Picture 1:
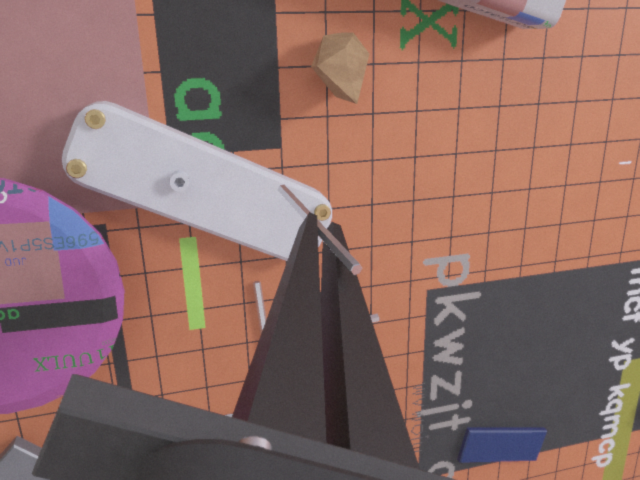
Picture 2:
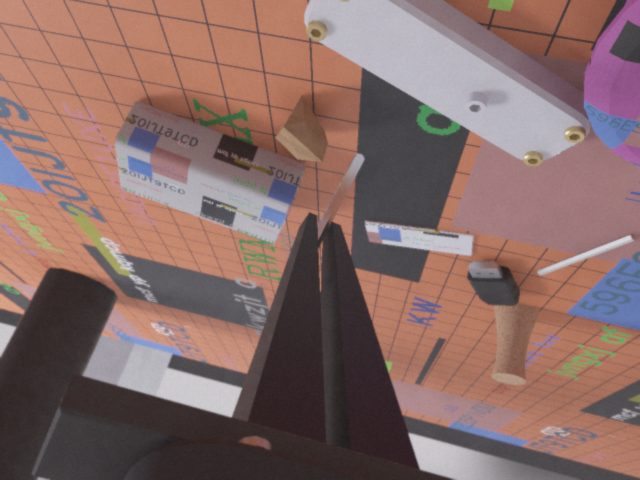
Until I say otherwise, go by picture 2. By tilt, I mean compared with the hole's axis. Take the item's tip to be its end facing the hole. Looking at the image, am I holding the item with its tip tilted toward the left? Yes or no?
No
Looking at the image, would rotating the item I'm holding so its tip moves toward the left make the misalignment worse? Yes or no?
No
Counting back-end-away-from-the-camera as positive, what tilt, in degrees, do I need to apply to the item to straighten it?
8 degrees
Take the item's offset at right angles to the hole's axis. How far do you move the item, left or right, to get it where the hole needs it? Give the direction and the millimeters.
29 mm right
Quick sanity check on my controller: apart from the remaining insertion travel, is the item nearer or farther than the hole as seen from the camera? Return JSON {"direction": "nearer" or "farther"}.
{"direction": "farther"}
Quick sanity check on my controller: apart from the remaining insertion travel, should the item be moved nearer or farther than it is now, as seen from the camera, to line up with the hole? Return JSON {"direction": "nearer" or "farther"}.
{"direction": "nearer"}
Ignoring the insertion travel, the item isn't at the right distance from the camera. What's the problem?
It's too far from the camera.
